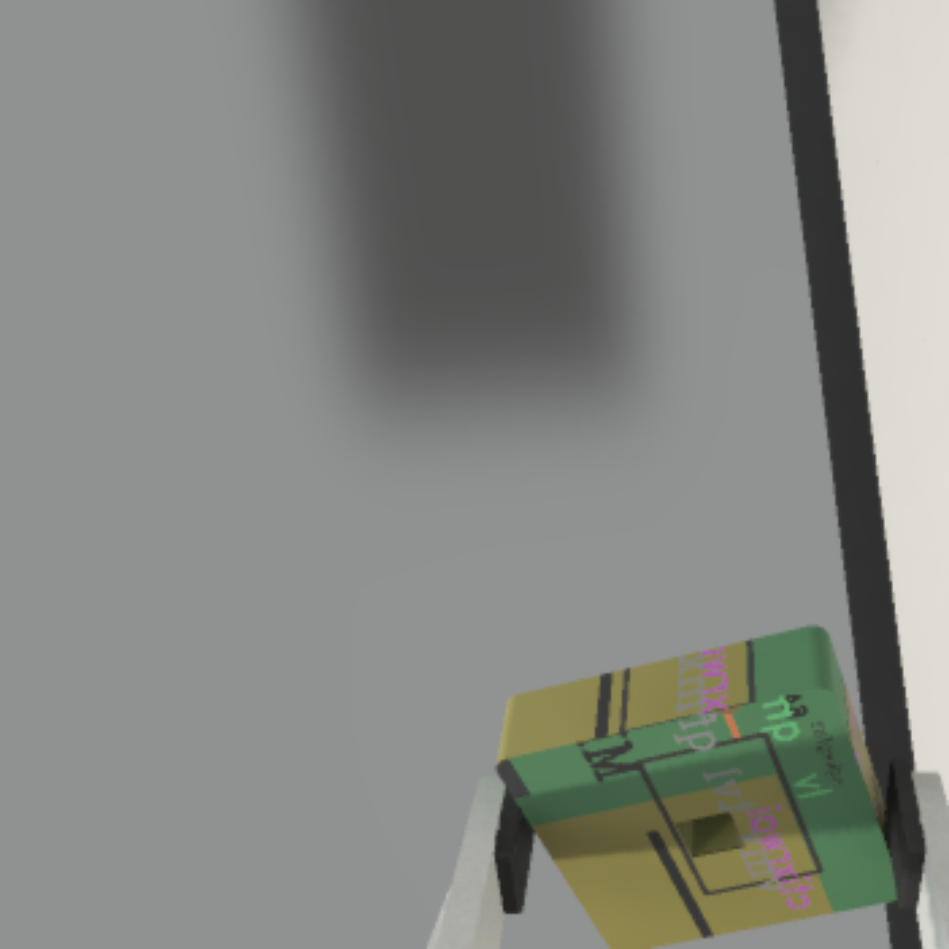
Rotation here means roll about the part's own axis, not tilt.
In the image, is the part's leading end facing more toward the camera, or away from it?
Away

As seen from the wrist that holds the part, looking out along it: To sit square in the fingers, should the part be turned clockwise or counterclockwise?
Clockwise

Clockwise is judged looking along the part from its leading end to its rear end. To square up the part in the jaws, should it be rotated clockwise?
No
